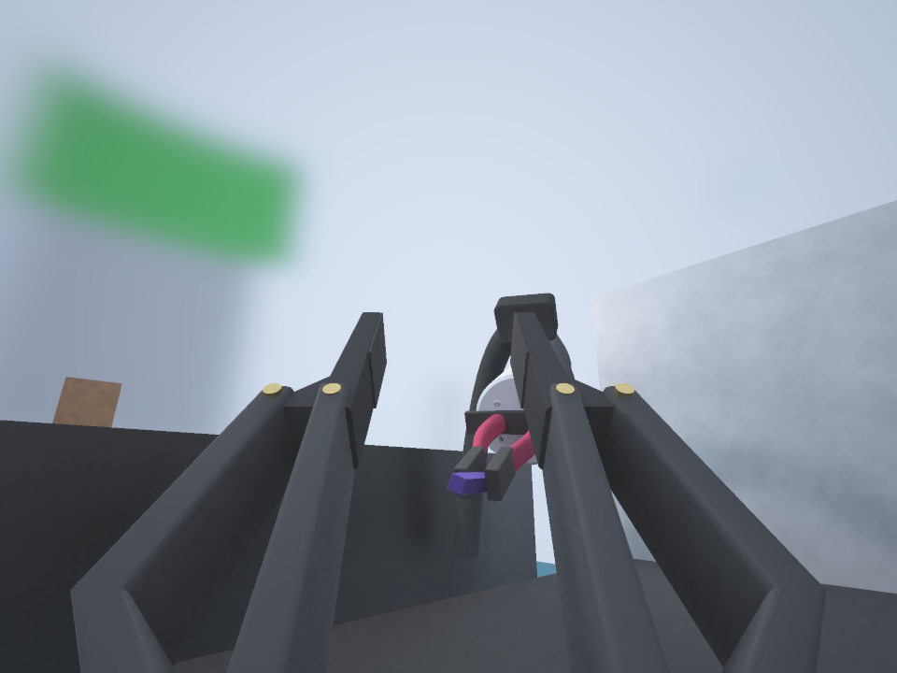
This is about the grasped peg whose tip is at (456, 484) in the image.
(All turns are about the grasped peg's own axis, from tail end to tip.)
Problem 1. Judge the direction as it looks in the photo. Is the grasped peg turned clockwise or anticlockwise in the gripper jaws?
clockwise
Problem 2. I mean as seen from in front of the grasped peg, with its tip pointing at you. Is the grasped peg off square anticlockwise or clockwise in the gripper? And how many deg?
clockwise, 18.6°
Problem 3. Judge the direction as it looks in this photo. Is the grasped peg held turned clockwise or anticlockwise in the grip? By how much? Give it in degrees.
clockwise, 18.6°
